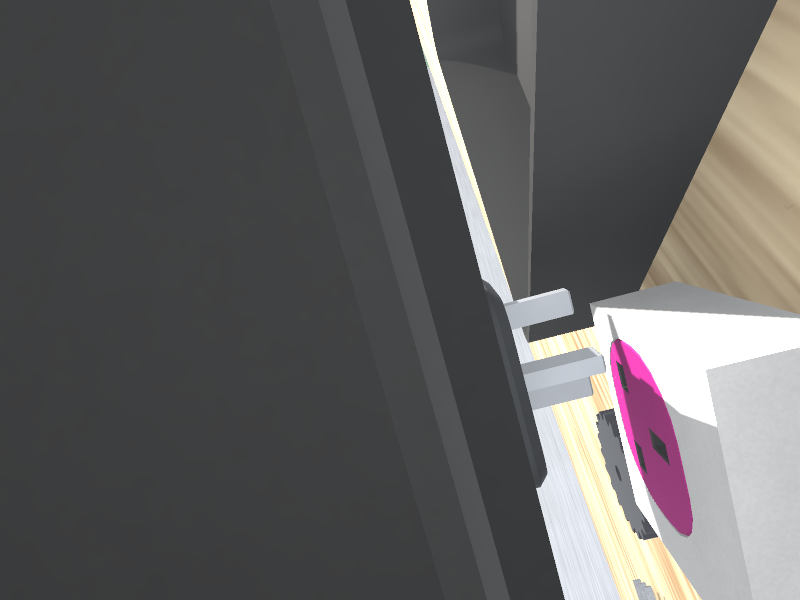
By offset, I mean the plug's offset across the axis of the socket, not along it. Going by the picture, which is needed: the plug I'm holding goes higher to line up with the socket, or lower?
lower
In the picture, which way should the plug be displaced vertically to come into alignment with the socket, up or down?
Down
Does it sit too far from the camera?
No.
